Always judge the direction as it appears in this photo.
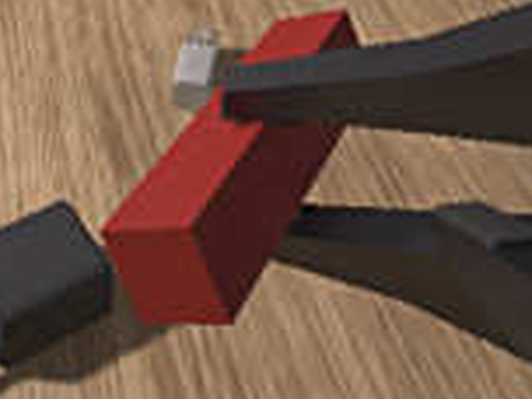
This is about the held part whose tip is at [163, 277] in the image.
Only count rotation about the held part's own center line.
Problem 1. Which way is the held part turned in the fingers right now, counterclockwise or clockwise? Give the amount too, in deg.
24° counterclockwise

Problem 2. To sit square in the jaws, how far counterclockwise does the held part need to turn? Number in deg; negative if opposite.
-24
